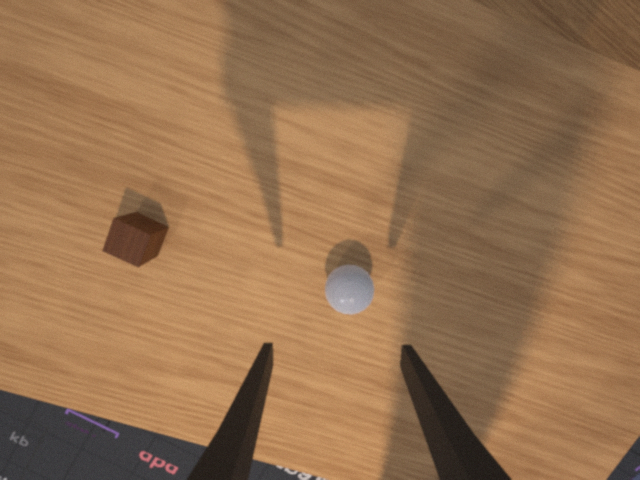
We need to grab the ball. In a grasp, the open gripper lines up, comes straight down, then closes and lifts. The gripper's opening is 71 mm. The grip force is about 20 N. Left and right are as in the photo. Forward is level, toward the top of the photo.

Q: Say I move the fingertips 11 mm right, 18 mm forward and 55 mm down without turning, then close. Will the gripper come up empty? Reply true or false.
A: false

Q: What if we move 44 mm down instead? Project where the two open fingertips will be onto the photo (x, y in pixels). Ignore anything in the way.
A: (283, 314) and (384, 315)
